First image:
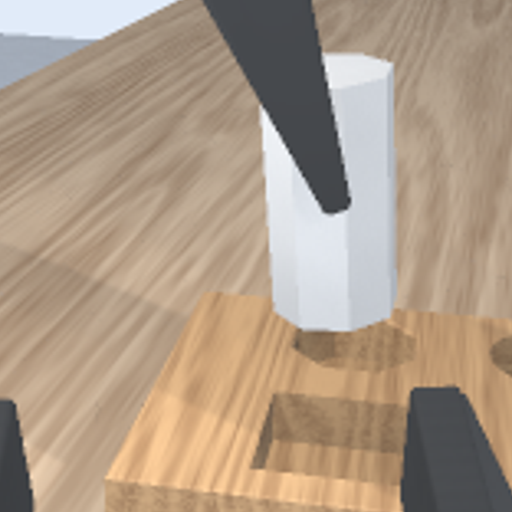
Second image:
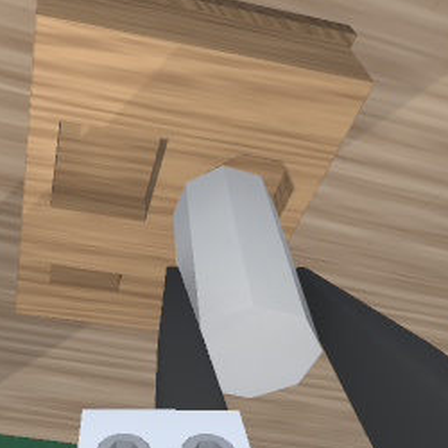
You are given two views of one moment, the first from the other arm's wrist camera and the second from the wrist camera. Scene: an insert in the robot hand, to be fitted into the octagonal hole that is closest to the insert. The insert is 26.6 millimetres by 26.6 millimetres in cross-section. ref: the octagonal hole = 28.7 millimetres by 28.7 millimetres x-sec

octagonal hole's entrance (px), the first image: (355, 340)
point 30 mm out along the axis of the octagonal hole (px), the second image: (261, 264)
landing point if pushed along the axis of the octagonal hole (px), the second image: (217, 180)
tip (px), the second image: (223, 210)
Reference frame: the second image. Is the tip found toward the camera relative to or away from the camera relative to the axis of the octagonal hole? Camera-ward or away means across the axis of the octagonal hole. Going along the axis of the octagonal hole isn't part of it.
toward
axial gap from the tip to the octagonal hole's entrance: 14 mm
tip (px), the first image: (335, 303)
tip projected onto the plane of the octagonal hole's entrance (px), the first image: (332, 358)
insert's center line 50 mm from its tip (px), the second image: (248, 339)
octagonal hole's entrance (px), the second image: (244, 197)
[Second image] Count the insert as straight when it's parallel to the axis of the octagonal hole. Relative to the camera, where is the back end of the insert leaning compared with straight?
Toward the camera
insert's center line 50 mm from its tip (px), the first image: (327, 91)
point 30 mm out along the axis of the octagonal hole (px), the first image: (362, 225)
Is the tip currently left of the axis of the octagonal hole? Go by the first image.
yes
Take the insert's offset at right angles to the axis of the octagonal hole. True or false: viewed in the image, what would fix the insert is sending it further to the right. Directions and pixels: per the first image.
True
